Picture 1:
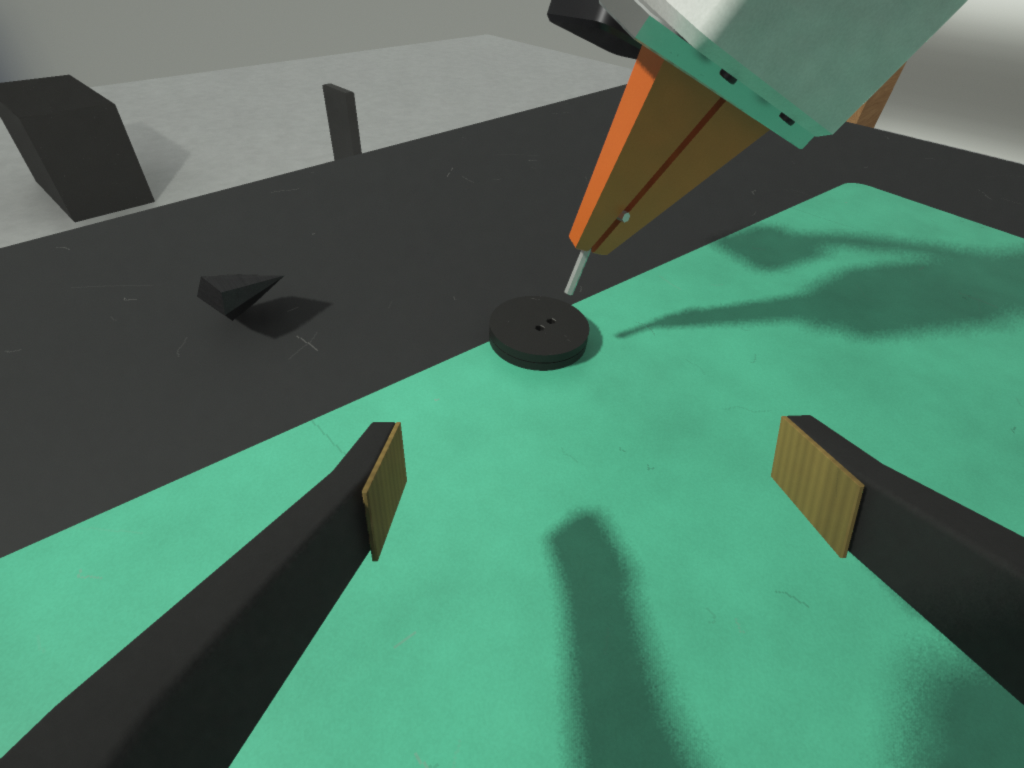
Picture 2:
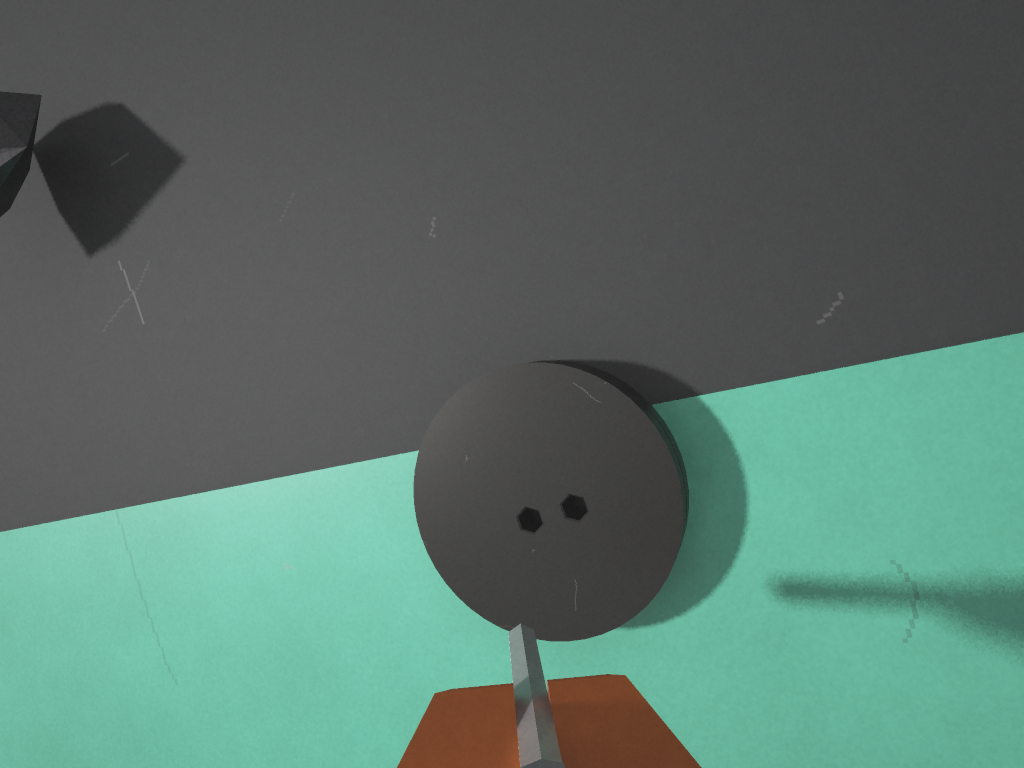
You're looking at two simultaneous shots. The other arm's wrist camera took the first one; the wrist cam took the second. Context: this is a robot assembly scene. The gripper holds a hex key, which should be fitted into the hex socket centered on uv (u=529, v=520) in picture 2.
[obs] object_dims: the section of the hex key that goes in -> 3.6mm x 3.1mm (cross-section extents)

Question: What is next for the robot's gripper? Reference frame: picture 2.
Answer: Swing the hex key's tail end 22 degrees left and 8 degrees toward the bottom of the picture, pivoting on its leading end. Turn it 15 degrees counterclockwise, as seen from its tail end. Move the hex key 6 mm left and 8 mm toward the top of the picture. Then slide it straight in.
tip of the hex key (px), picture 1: (568,293)
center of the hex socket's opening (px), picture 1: (539,327)
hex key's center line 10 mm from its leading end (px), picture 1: (578,269)
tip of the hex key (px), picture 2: (521,637)
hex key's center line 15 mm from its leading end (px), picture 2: (529,688)
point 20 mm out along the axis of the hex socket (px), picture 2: (477,564)
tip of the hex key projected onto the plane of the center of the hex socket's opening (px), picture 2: (567,578)
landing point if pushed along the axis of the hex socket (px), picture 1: (561,335)
